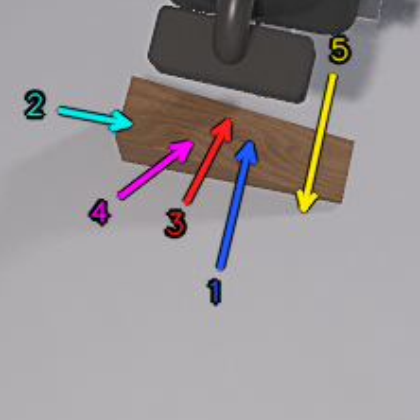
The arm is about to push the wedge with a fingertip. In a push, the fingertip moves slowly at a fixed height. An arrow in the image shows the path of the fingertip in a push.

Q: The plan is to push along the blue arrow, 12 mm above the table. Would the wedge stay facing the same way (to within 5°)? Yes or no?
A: No
